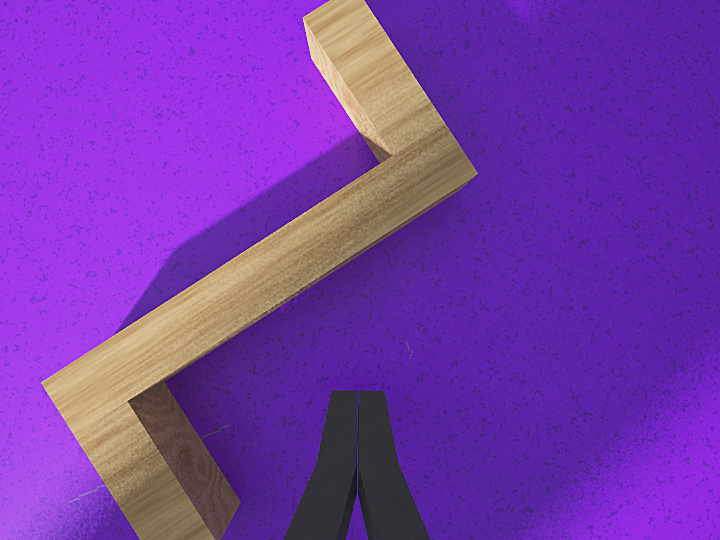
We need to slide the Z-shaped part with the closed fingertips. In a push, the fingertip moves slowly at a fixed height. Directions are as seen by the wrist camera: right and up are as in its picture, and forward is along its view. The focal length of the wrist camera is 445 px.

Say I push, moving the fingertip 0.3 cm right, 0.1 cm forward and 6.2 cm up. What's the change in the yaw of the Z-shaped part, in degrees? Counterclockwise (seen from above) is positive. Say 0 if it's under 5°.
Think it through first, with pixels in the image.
The push goes from (357, 404) to (369, 180).
In the image, it goes mostly up.
The center of mass is at (269, 277).
The push's line passes right of the center of mass.
Pushing up, right of the center of mass, turns it counterclockwise.
Answer: 15

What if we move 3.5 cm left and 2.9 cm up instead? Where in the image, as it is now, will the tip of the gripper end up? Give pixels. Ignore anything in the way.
(231, 300)
